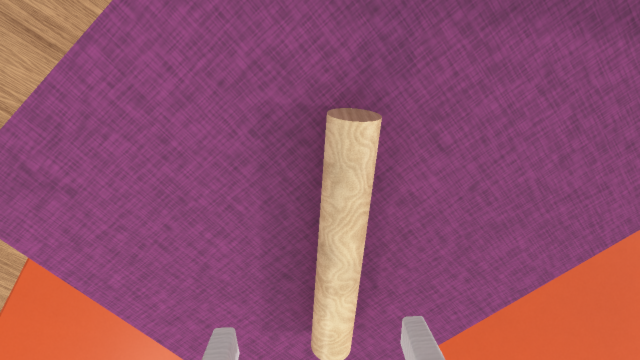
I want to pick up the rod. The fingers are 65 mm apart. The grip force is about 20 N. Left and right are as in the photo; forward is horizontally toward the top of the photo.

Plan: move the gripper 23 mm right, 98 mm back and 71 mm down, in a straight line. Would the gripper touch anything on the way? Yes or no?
No
